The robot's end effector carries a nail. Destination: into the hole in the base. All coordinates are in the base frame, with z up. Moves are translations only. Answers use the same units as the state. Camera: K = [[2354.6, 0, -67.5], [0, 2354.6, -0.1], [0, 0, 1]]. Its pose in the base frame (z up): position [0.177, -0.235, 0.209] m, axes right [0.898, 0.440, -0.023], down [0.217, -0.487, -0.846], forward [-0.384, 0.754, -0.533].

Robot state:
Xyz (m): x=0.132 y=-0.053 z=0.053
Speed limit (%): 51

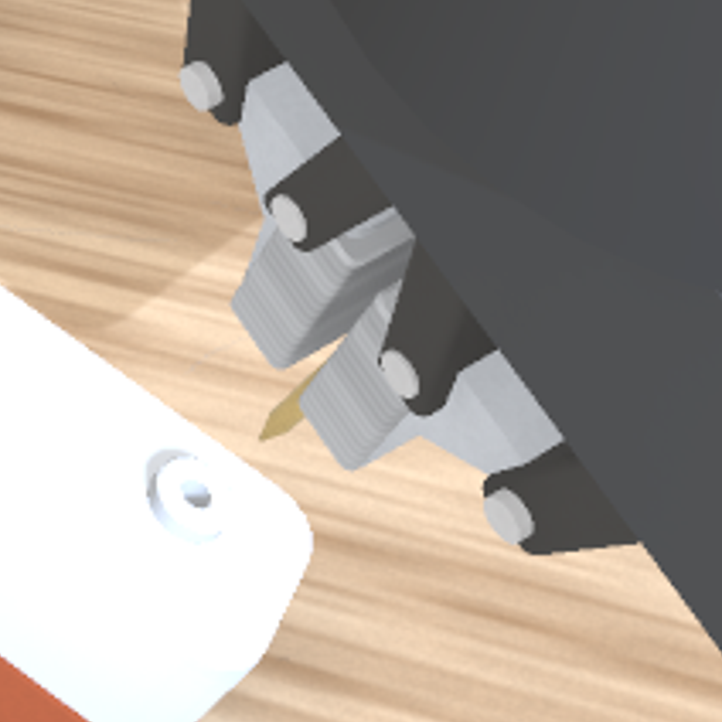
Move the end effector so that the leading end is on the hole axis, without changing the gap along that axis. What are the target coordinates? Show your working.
Now at x=0.132 y=-0.053 z=0.053
Move by x=-0.002 y=-0.003 z=0.001
x: 0.132 - 0.002 = 0.130
y: -0.053 - 0.003 = -0.056
z: 0.053 + 0.001 = 0.054
Answer: x=0.130 y=-0.056 z=0.054
